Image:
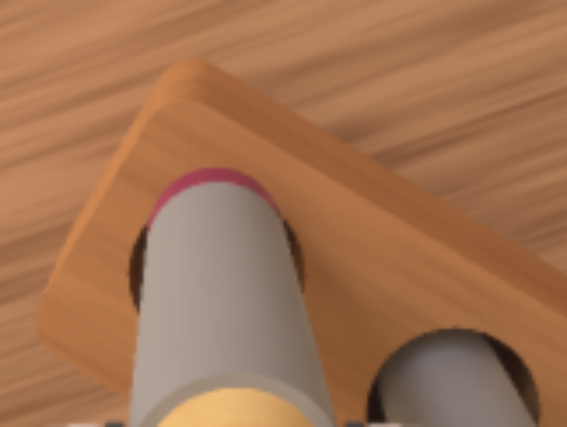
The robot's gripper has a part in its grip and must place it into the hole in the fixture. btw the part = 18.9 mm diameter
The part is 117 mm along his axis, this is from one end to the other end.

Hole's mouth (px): (217, 275)
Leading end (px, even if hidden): (215, 231)
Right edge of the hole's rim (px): (305, 275)
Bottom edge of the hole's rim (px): (217, 360)
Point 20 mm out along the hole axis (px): (216, 312)
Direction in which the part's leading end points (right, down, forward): [-0.03, -0.14, 0.99]

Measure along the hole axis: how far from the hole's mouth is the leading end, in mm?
Hard to tell from nearly end-on: probably 0 to 11 mm. A look from the side would settle it.
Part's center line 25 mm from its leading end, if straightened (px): (214, 275)
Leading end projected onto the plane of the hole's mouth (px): (215, 229)
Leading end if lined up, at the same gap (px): (217, 278)

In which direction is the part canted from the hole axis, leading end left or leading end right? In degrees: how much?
1 degree left

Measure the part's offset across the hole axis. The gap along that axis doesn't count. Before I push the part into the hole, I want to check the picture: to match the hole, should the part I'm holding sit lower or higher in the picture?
lower

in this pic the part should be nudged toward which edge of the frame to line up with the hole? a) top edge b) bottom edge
b

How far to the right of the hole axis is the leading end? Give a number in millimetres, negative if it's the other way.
-0.2
